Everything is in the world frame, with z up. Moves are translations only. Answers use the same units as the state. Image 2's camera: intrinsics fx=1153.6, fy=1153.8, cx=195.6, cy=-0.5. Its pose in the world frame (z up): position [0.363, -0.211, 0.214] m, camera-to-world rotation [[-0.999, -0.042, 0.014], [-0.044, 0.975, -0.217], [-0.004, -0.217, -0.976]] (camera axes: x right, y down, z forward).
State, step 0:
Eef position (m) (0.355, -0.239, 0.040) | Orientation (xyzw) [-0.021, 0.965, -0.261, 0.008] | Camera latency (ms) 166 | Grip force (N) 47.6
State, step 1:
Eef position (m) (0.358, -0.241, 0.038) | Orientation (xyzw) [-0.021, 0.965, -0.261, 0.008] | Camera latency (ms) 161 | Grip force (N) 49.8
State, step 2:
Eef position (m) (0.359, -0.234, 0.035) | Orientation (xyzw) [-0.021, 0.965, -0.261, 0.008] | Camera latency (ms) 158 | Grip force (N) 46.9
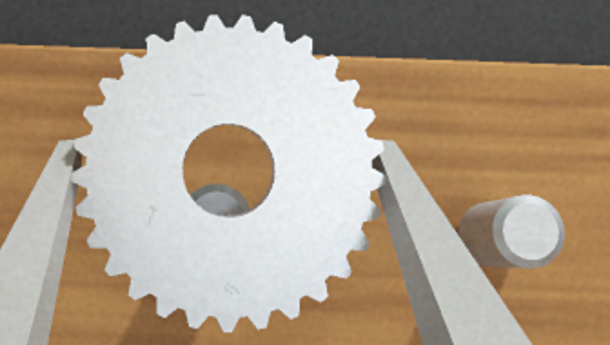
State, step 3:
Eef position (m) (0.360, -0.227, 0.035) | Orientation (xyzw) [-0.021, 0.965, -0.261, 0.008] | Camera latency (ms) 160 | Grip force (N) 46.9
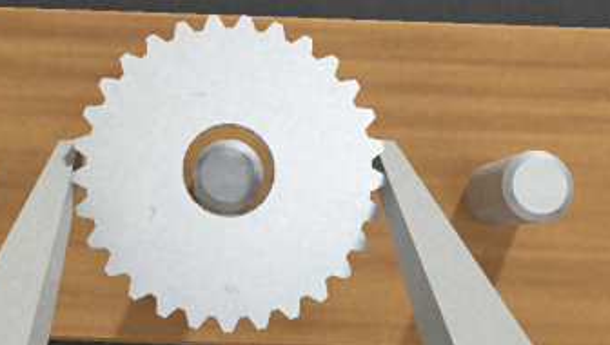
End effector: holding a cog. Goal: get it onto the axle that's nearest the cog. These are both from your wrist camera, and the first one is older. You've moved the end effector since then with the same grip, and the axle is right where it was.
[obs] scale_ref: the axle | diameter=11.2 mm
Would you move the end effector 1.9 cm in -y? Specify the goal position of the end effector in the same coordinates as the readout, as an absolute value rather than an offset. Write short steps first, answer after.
Now at (0.360, -0.227, 0.035)
Move by (0.000, -0.019, 0.000)
x: 0.360 + 0.000 = 0.360
y: -0.227 - 0.019 = -0.246
z: 0.035 + 0.000 = 0.035
So: (0.360, -0.246, 0.035)

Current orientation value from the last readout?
[-0.021, 0.965, -0.261, 0.008]

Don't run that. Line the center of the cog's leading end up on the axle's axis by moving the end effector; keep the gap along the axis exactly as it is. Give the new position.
(0.360, -0.227, 0.035)
